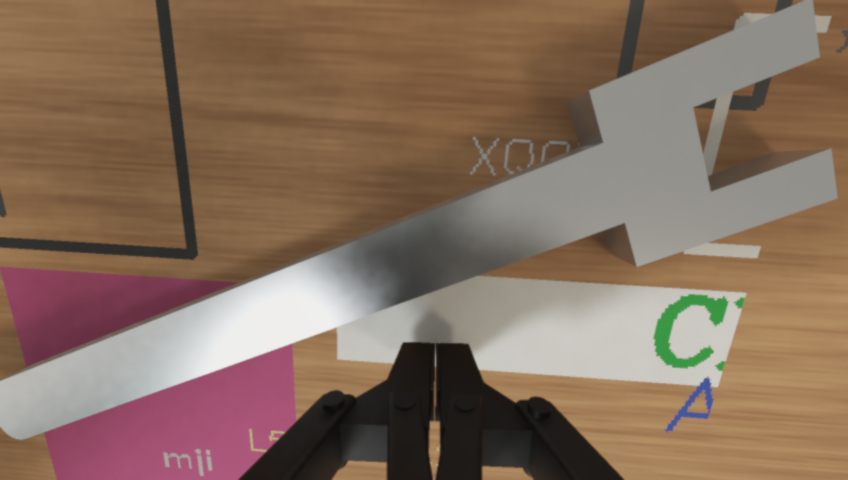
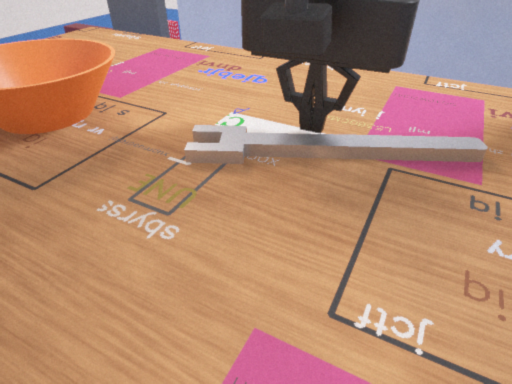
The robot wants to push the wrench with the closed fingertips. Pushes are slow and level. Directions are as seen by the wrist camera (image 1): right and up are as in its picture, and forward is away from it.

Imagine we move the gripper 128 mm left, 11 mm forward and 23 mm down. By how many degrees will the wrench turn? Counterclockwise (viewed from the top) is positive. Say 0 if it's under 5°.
0
